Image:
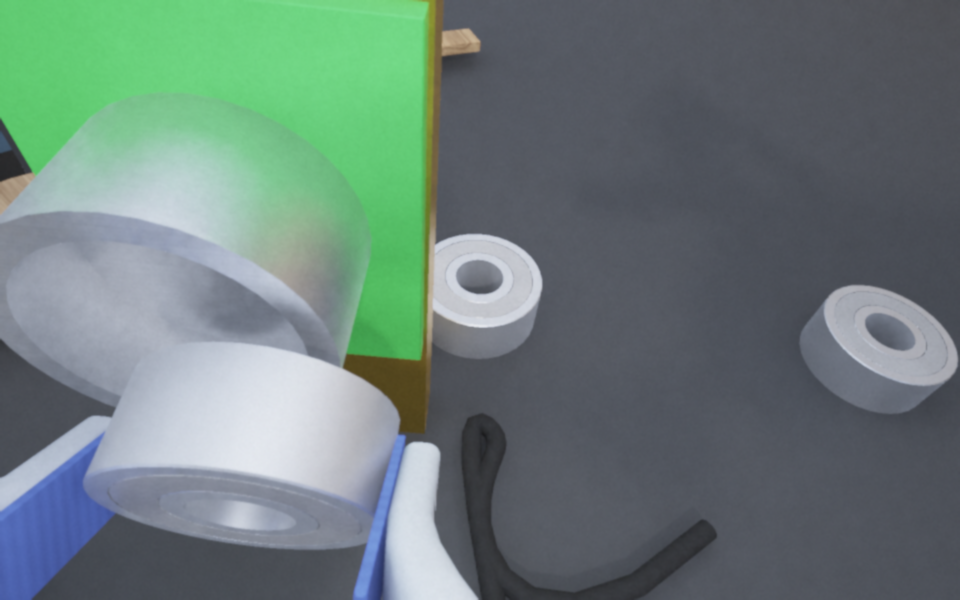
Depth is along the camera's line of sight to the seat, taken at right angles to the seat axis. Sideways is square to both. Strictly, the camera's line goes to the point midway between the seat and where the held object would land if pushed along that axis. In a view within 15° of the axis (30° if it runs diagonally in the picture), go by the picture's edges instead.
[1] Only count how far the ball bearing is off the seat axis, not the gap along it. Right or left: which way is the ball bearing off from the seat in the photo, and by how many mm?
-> Right, 17 mm
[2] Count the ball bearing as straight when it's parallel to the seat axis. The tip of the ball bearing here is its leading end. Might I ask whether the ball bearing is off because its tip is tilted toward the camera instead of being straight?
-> Yes
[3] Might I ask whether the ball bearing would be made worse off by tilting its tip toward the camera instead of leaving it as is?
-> Yes
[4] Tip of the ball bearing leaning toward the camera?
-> Yes
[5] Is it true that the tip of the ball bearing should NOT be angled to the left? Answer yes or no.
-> yes
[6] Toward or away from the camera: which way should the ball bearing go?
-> Toward the camera
